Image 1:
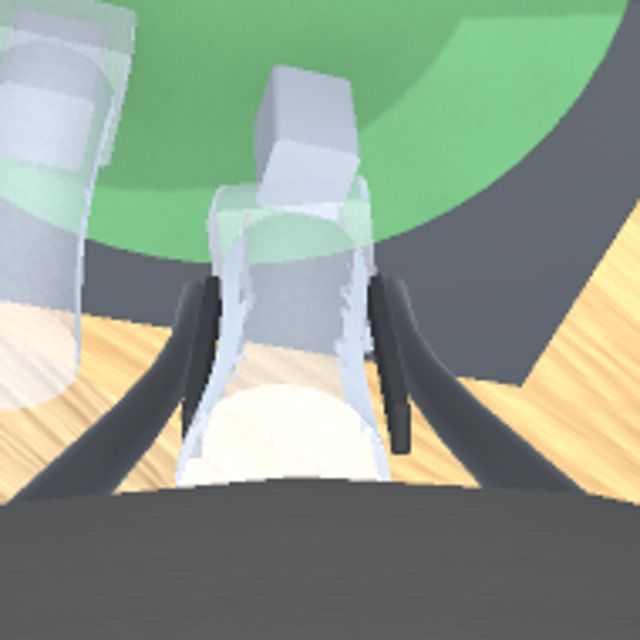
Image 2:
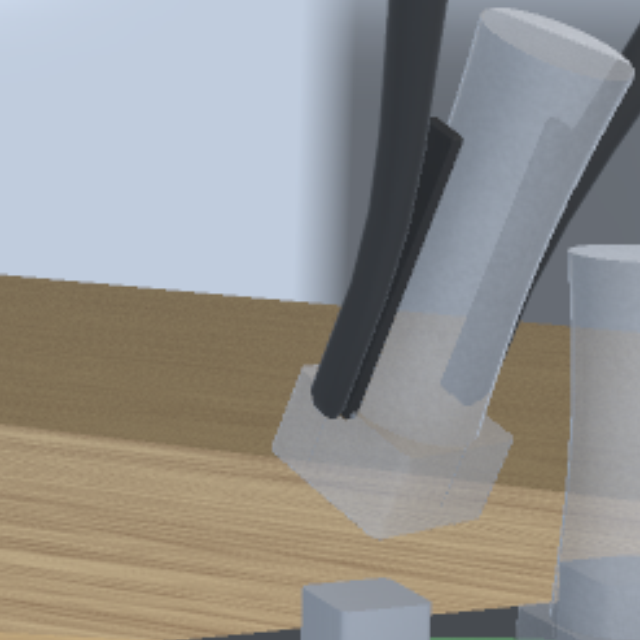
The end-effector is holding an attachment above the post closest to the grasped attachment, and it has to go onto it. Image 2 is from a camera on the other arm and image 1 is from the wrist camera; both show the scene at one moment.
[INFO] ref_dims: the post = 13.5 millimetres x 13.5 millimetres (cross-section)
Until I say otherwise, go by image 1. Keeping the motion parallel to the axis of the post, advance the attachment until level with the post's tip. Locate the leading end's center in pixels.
[293, 188]
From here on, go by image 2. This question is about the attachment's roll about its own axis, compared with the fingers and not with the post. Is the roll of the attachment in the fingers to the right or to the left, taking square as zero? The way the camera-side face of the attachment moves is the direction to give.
right
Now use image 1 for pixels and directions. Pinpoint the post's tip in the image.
[307, 180]
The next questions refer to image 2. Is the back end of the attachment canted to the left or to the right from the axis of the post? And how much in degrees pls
right, 18°
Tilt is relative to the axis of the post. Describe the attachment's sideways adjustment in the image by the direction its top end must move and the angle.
Left, 18°
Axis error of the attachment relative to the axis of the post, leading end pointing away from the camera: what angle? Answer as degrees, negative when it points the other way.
15
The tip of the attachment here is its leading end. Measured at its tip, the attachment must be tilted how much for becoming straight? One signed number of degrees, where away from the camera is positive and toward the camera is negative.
-15°
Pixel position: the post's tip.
[366, 594]
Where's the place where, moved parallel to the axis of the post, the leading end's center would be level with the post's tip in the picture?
[370, 589]
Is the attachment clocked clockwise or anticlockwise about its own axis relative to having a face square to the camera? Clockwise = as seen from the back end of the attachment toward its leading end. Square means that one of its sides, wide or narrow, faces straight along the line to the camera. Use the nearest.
clockwise
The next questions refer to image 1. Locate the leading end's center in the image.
[296, 251]
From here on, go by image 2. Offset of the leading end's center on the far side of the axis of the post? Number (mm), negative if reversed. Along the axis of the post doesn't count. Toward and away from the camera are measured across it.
2.5
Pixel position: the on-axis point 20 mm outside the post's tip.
[371, 447]
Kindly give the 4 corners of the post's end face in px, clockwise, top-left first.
[299, 585], [388, 577], [435, 603], [343, 612]
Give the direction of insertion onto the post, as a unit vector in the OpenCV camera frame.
[-0.03, 0.99, 0.16]
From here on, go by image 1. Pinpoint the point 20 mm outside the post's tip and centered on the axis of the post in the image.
[313, 270]
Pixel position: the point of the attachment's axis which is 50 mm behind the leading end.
[287, 409]
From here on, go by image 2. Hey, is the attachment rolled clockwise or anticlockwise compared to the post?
anticlockwise
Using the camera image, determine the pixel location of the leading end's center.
[375, 483]
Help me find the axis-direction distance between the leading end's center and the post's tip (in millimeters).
14.6 mm
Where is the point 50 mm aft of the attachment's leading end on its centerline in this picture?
[513, 151]
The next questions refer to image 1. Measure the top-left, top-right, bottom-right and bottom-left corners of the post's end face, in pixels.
[276, 138], [362, 155], [336, 221], [253, 205]
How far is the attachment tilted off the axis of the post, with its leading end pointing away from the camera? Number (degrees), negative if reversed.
24
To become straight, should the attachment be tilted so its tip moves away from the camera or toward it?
It should be tilted so its tip moves toward the camera.
